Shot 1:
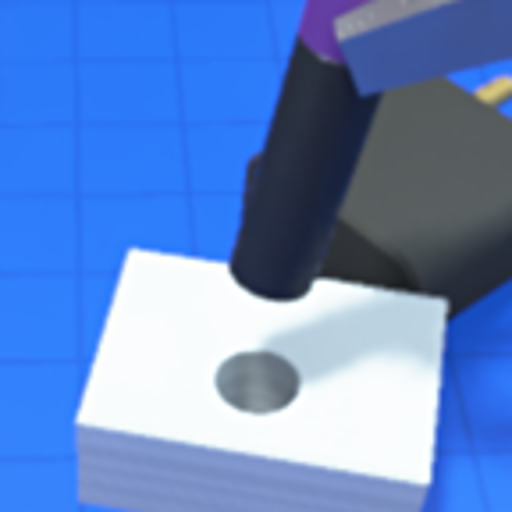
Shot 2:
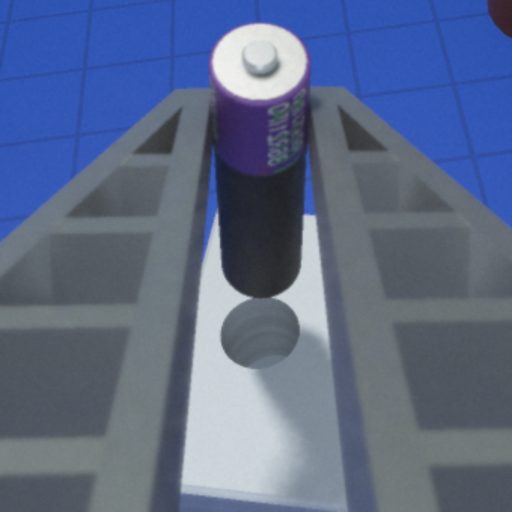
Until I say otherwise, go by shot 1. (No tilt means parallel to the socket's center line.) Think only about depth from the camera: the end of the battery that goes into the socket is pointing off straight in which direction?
Toward the camera
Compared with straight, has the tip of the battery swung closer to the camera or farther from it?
closer
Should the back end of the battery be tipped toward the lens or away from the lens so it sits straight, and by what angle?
Toward the lens, 8.5°
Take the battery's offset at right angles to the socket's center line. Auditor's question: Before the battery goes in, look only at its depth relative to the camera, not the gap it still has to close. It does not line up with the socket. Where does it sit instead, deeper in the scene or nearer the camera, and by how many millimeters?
Deeper in the scene, 2.3 mm
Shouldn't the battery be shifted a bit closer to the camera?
Yes
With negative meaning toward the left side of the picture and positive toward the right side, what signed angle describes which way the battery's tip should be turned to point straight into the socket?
+8.5°
